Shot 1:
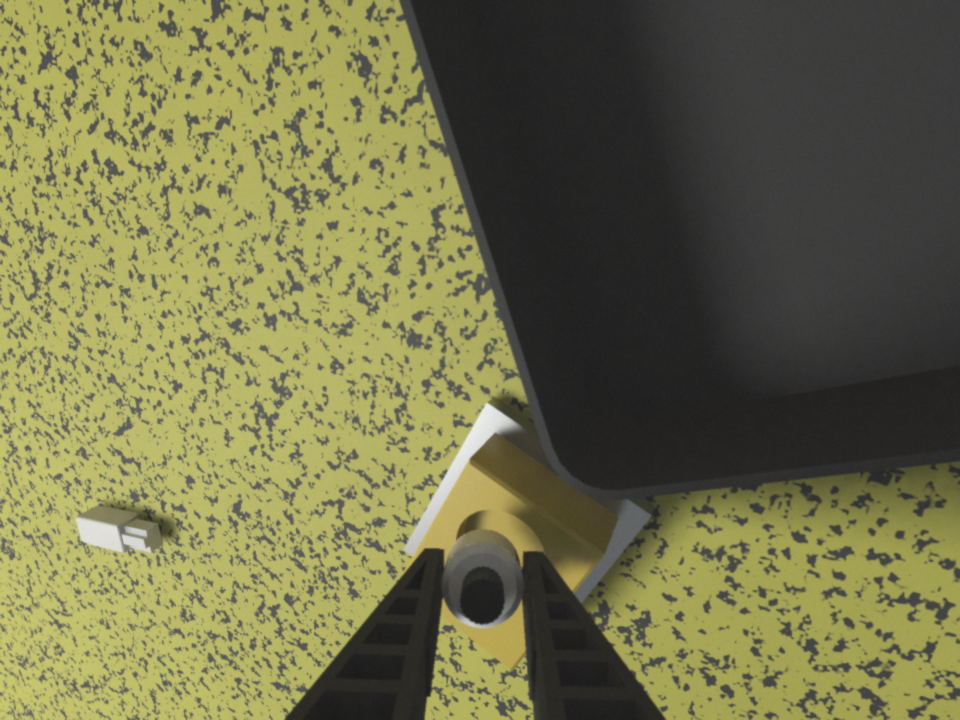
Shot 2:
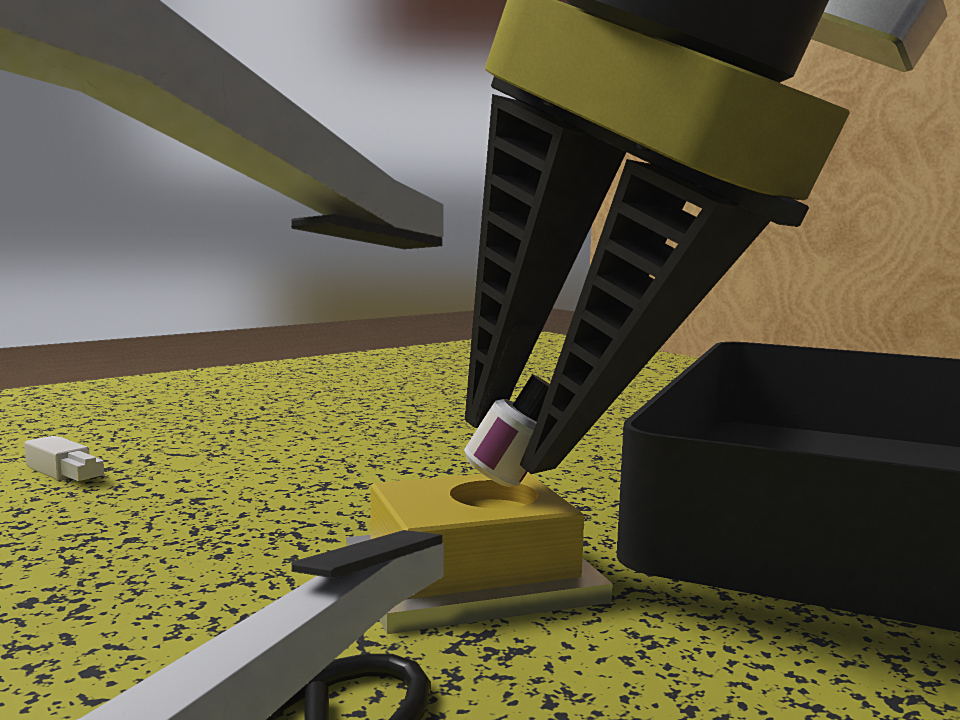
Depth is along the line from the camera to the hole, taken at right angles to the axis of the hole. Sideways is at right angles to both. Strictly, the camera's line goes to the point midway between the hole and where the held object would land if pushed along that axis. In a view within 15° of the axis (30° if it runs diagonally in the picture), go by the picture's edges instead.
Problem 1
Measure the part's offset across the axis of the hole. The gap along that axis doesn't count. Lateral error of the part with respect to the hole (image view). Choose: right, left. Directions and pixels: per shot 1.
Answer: Left

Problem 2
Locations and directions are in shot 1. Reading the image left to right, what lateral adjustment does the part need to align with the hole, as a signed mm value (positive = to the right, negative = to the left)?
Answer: +2.1 mm

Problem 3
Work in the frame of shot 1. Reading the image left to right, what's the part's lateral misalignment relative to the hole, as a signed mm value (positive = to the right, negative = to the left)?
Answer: -2.1 mm

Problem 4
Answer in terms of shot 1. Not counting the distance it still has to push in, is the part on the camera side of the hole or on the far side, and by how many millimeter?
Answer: On the far side, 1.2 mm.

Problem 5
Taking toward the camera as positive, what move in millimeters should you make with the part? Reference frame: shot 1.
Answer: 1.2 mm

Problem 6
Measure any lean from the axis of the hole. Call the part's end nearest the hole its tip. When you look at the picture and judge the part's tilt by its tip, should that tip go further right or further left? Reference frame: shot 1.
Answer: The tip should go further right.

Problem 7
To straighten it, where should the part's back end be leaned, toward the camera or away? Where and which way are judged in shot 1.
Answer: It should be leaned away from the camera.

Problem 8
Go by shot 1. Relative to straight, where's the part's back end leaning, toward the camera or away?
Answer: It's leaning toward the camera.
